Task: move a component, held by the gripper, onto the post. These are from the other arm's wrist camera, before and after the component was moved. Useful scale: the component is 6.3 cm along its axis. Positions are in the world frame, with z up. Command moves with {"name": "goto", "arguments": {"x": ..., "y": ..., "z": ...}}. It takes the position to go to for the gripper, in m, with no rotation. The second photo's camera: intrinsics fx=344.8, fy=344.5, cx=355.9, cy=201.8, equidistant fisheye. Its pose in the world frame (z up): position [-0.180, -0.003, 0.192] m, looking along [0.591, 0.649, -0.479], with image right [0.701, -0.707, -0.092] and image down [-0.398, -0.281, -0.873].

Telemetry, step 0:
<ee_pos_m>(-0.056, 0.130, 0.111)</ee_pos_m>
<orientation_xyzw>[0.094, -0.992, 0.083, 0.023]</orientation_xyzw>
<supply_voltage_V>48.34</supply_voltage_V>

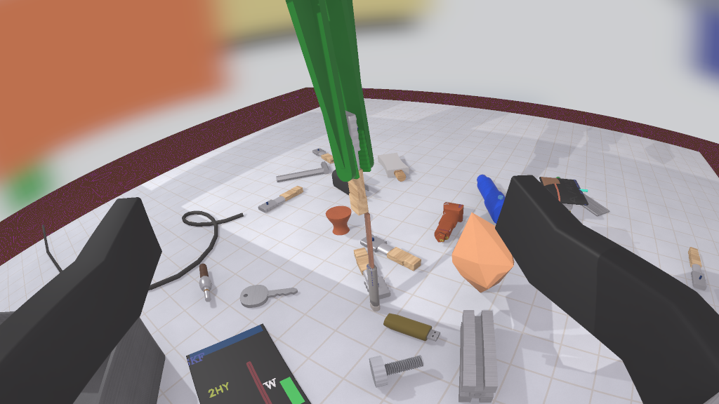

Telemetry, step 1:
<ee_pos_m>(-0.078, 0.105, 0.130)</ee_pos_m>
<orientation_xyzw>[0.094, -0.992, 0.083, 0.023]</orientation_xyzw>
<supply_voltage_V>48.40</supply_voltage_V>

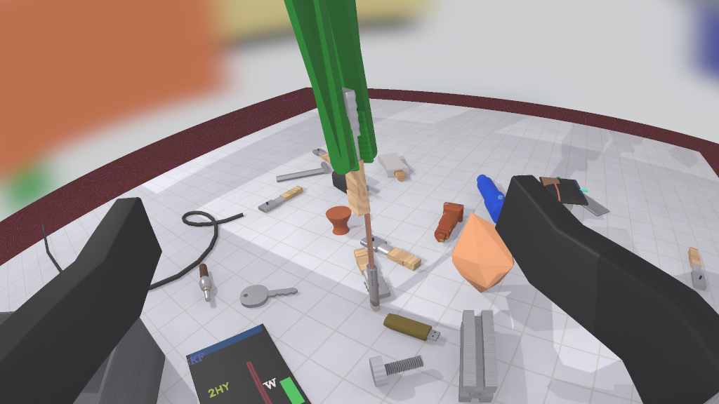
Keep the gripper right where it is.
{"name": "goto", "arguments": {"x": -0.078, "y": 0.105, "z": 0.130}}

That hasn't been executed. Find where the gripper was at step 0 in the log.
(-0.056, 0.130, 0.111)
